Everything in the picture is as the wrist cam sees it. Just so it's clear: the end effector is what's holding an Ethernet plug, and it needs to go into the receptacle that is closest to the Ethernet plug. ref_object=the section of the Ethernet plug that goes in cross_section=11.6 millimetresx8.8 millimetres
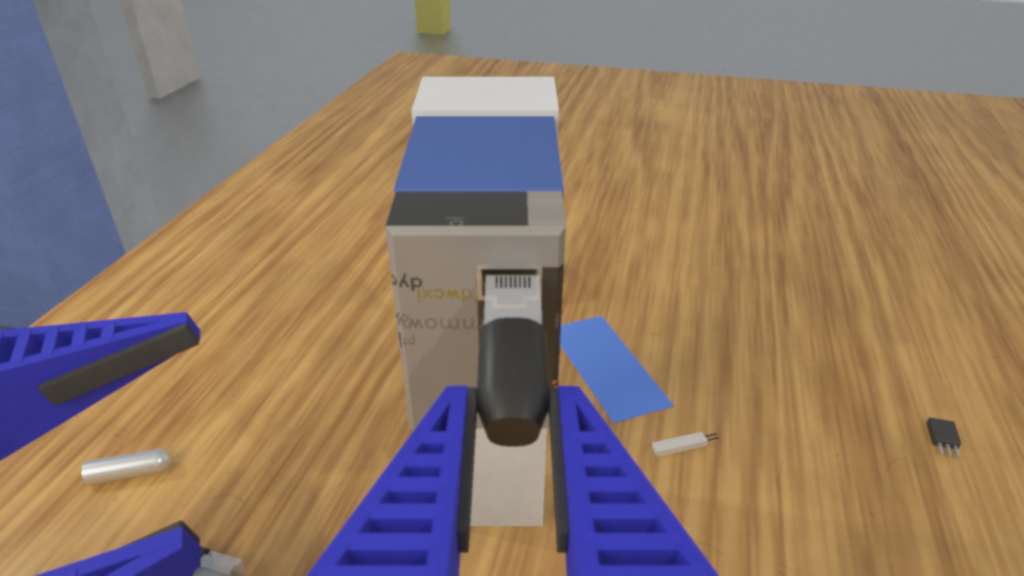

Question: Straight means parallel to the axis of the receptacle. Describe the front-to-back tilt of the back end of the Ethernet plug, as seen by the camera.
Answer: Leaning away from the camera

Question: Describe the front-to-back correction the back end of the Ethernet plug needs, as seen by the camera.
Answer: Leaning toward the camera

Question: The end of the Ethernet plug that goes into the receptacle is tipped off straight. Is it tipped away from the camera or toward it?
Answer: toward

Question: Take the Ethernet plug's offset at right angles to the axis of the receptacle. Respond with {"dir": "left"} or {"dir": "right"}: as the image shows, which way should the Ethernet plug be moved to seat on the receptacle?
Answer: {"dir": "left"}

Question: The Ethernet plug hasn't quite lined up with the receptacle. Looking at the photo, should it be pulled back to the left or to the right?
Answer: It should be pulled back to the left.

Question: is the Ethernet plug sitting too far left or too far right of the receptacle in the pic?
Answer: too far right
